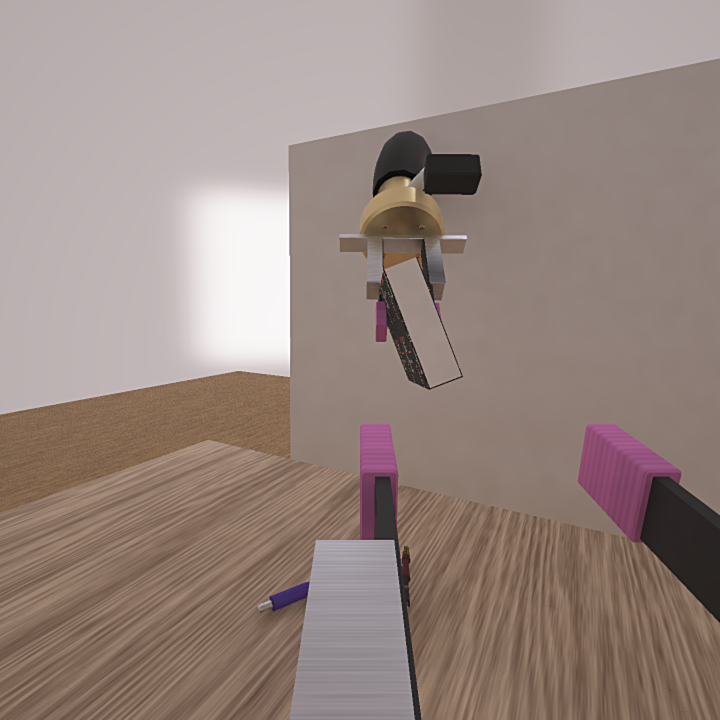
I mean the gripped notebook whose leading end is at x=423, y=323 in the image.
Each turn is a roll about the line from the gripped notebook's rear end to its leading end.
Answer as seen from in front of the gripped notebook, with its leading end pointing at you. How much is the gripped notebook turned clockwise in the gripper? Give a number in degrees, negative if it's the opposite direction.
-22
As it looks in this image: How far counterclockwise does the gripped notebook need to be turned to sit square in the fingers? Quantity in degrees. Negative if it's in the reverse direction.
-22
